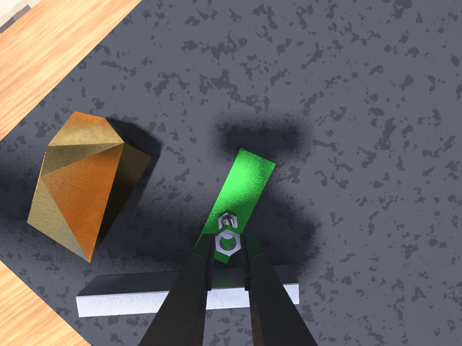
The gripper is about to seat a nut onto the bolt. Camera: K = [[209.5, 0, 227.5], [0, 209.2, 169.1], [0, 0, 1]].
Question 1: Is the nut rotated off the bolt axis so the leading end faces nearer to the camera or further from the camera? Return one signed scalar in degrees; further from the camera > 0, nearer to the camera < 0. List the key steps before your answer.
If it were straight, the nut would be seen about 25° from end-on
It's seen about 25° from end-on
Its rear end leans 25 - 25 = 0°
Answer: 0
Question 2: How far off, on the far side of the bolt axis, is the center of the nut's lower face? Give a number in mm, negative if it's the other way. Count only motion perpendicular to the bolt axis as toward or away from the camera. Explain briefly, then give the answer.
Leading end at (227, 237), bolt at (227, 233)
Gap along the axis ≈ 11.3 mm
Pushed straight on, it lands at (227, 228)
Its miss has a component of 4.7 px nearer to the camera
Scale that way ≈ 1.58 px/mm
Offset = 4.7 / 1.58 = 3.0 mm
Answer: -3.0
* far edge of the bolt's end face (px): (227, 239)
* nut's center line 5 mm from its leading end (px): (227, 241)
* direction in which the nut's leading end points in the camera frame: [0.00, -0.12, 0.99]
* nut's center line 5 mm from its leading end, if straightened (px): (227, 241)
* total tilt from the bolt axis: 0°
